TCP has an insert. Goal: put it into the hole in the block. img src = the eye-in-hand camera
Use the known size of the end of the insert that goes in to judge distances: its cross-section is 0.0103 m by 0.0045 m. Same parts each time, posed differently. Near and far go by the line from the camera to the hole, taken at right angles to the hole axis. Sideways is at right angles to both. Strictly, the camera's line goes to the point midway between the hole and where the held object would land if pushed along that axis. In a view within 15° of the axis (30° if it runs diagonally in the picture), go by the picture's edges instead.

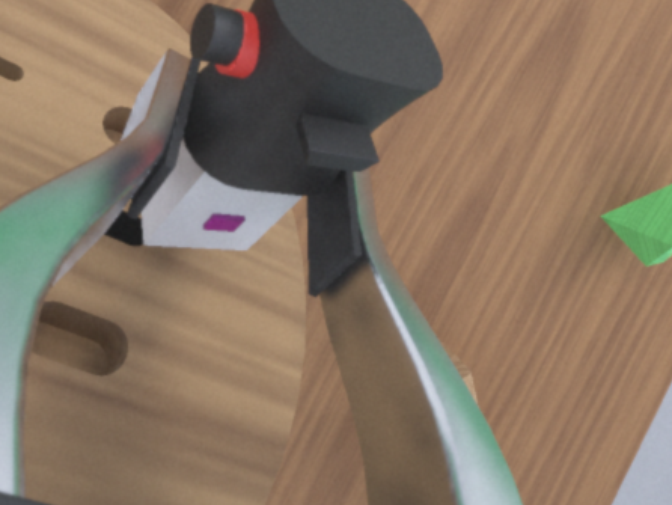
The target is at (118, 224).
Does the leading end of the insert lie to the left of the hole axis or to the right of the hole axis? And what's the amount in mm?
8.2 mm right
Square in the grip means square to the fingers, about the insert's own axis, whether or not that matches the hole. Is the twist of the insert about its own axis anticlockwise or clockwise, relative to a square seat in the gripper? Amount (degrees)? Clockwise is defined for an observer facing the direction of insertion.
20 degrees anticlockwise
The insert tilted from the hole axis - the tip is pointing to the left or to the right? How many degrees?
2 degrees right
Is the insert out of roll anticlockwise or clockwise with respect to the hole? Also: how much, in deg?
20 degrees anticlockwise
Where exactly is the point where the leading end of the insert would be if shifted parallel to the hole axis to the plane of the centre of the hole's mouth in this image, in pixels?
(163, 244)
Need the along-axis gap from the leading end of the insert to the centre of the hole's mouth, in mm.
3.7

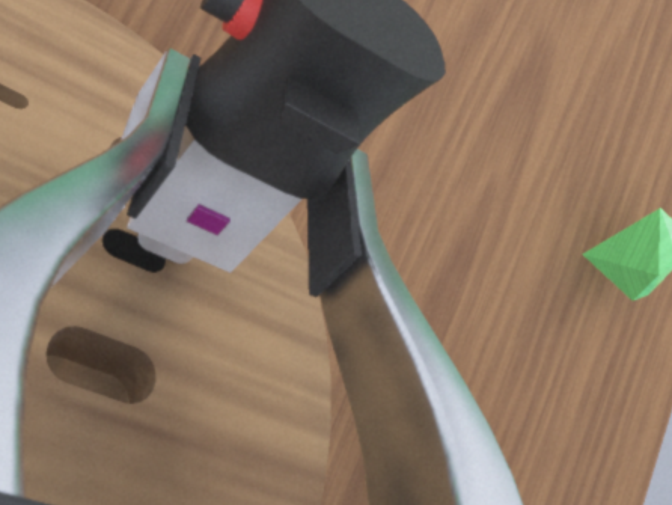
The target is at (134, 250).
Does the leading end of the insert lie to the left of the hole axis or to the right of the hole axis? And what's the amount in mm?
3.5 mm right
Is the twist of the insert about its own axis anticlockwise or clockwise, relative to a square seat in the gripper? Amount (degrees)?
1 degree clockwise
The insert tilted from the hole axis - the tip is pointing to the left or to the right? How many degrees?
0 degrees
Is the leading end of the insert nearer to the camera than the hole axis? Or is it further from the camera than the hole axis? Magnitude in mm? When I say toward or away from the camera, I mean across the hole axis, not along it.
3.4 mm further
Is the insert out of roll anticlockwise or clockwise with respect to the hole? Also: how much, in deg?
1 degree clockwise
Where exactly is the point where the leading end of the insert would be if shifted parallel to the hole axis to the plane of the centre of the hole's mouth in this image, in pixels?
(160, 251)
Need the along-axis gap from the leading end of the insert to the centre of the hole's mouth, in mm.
1.5
